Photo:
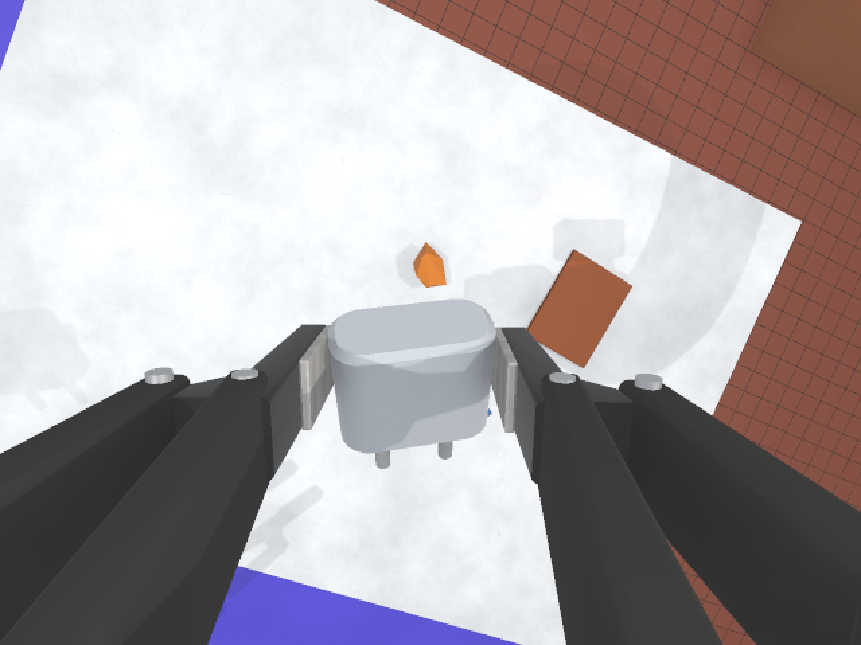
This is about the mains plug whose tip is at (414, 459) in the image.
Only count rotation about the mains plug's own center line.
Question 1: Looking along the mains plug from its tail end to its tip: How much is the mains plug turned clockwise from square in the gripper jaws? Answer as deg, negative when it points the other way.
-12

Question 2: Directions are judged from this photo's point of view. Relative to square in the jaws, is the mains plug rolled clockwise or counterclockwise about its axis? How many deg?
12° counterclockwise

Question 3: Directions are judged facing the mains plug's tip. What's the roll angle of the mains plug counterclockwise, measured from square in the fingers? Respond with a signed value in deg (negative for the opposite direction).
-12

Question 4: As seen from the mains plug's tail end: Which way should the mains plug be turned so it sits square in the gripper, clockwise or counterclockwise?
clockwise
